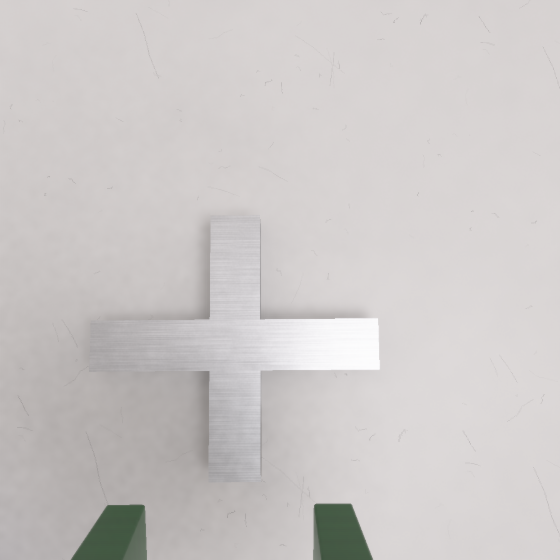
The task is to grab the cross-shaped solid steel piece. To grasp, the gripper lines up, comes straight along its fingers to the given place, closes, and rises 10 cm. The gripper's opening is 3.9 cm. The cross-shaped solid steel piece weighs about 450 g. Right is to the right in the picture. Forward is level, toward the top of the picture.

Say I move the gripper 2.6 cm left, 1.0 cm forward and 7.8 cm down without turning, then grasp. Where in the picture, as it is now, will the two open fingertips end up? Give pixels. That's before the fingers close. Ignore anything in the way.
(127, 434) and (230, 433)

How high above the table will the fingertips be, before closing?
1.0 cm

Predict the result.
A finger hits the cross-shaped solid steel piece on the way in.

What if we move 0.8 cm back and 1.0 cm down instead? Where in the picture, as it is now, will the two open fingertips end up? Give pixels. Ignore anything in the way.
(154, 557) and (310, 556)

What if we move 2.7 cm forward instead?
(149, 417) and (312, 416)

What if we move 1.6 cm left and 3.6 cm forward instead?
(83, 379) and (245, 379)

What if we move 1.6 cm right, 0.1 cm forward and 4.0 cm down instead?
(227, 487) and (353, 486)

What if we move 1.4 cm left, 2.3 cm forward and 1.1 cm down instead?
(104, 428) and (255, 427)
